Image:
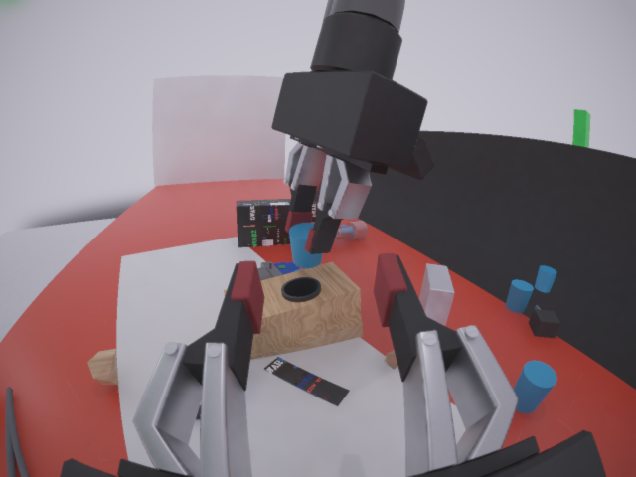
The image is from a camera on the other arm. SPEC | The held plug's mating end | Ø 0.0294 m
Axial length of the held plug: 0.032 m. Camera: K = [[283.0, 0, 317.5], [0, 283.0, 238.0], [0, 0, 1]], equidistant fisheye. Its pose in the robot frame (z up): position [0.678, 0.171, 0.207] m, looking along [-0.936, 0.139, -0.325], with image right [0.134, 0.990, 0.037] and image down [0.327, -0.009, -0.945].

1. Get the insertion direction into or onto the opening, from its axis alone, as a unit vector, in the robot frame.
[-0.03, 0.15, -0.99]
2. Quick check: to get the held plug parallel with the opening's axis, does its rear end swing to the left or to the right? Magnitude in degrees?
5° left
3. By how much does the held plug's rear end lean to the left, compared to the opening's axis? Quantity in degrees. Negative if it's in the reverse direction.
-5
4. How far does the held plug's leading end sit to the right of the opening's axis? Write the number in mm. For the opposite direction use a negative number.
9
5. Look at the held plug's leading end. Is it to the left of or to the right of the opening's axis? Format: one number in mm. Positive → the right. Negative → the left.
9
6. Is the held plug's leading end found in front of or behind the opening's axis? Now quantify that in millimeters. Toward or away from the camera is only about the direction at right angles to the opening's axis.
32 mm behind
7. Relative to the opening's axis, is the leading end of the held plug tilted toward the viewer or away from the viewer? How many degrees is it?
10° away
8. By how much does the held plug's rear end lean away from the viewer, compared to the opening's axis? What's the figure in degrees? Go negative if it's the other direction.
-10
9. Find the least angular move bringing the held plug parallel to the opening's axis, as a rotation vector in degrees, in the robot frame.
[4, -10, -2]
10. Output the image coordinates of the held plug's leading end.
[307, 259]
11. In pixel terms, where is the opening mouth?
[300, 287]
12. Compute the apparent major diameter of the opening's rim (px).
34
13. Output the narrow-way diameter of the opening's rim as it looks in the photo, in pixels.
18
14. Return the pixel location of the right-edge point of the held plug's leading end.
[321, 258]
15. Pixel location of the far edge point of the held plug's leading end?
[306, 252]
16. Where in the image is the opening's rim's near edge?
[301, 296]
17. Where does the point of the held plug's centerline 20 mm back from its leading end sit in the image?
[307, 241]
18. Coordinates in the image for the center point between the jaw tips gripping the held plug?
[306, 240]
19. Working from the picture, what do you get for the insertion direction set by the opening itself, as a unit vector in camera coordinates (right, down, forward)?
[0.10, 0.92, 0.37]
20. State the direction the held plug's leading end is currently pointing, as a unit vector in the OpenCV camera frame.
[0.00, 0.86, 0.52]
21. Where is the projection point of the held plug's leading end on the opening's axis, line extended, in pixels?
[299, 277]
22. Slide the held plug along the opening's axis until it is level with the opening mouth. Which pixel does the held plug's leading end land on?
[308, 268]
